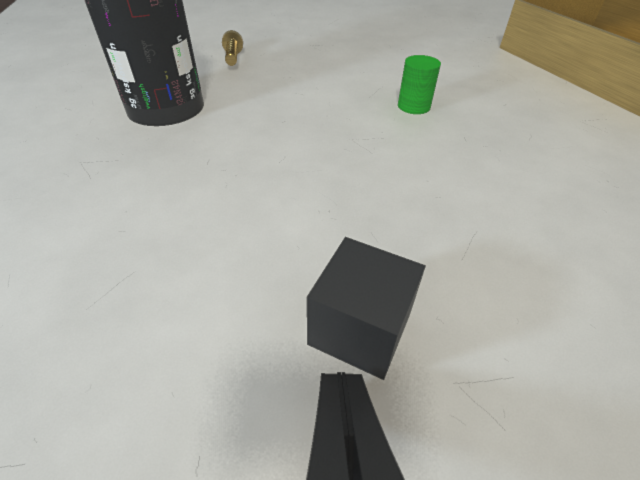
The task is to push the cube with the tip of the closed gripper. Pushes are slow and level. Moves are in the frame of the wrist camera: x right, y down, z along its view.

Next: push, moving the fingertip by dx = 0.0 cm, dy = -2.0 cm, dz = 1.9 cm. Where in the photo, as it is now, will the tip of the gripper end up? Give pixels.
(338, 334)

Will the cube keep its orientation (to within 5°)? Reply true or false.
false
